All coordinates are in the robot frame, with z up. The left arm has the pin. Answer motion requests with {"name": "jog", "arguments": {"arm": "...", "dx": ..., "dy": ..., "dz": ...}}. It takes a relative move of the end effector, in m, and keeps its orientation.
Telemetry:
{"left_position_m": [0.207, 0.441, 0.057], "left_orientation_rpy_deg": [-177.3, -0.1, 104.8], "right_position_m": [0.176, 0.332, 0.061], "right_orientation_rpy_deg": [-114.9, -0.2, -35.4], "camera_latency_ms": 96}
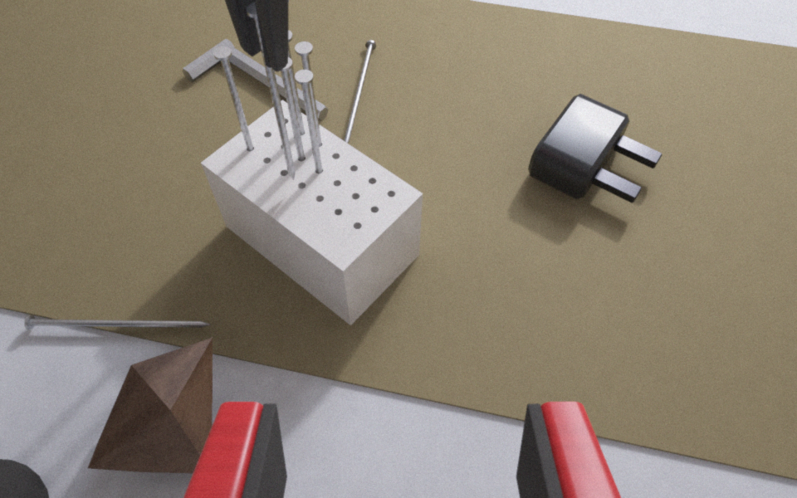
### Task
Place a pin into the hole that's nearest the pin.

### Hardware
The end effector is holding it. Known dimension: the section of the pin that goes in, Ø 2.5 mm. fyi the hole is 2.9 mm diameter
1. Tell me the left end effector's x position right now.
0.207 m
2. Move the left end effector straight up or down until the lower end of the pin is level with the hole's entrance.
{"name": "jog", "arguments": {"arm": "left", "dx": 0.000, "dy": 0.000, "dz": -0.004}}
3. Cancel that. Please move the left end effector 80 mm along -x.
{"name": "jog", "arguments": {"arm": "left", "dx": -0.080, "dy": 0.000, "dz": 0.000}}
